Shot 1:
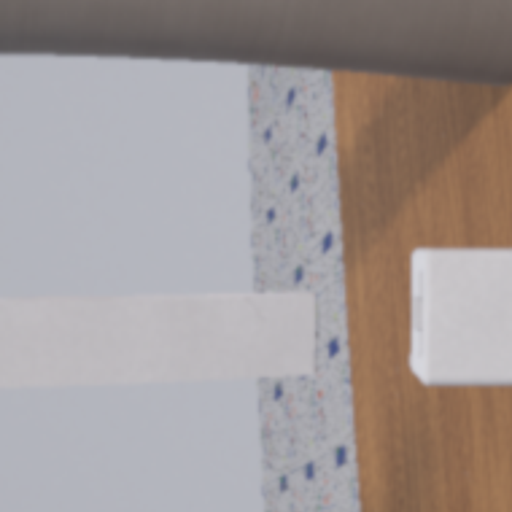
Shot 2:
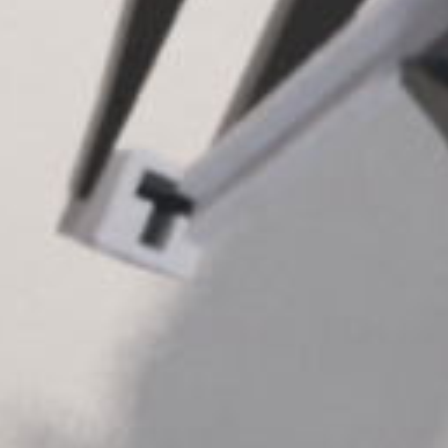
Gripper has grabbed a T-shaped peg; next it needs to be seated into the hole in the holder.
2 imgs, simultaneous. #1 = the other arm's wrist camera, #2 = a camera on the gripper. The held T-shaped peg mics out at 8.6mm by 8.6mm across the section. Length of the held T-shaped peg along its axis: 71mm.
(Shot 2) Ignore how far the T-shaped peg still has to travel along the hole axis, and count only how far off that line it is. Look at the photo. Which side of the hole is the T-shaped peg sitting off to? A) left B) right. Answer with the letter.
B
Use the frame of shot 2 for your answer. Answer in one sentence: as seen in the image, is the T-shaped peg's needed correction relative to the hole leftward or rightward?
Its needed correction is leftward.
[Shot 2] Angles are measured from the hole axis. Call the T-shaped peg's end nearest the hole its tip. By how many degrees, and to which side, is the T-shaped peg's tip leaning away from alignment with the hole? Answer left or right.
9 degrees, left
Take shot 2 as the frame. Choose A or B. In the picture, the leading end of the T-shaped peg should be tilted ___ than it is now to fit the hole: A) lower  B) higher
B
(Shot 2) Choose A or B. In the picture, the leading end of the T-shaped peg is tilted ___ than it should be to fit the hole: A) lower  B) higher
A
